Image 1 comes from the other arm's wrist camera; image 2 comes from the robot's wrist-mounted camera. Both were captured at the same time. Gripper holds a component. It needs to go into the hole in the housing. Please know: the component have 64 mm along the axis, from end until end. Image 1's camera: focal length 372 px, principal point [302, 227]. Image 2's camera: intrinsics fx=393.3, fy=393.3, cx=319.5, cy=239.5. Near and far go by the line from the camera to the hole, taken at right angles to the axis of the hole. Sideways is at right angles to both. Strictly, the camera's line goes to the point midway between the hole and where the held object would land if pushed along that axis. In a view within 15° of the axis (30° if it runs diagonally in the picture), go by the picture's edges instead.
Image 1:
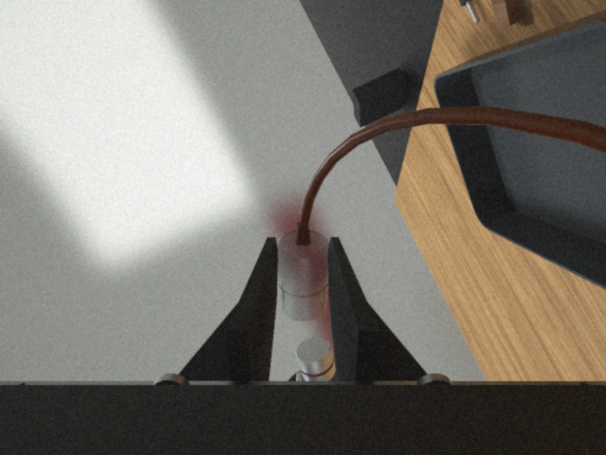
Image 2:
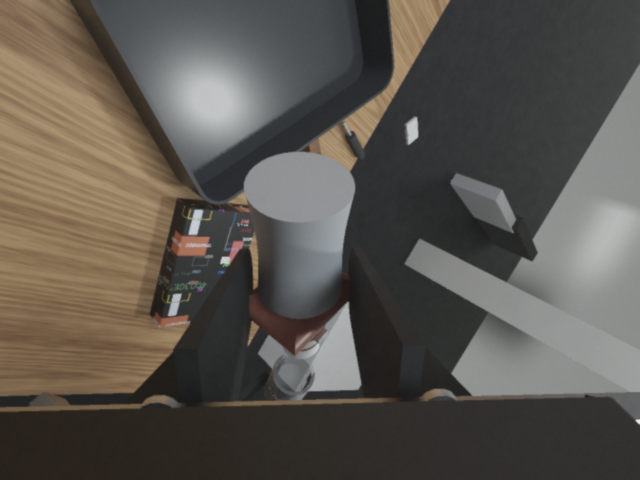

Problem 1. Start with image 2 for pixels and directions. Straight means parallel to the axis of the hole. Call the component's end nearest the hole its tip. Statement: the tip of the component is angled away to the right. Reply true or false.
true
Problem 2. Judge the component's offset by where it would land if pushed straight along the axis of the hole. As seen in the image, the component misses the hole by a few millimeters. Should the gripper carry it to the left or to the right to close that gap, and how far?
To the right, 3 mm
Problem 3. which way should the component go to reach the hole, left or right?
right
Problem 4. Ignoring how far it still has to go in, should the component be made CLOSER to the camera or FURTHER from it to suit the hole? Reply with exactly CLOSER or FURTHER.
CLOSER
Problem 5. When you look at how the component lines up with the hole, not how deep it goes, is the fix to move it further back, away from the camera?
No
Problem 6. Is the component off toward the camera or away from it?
away
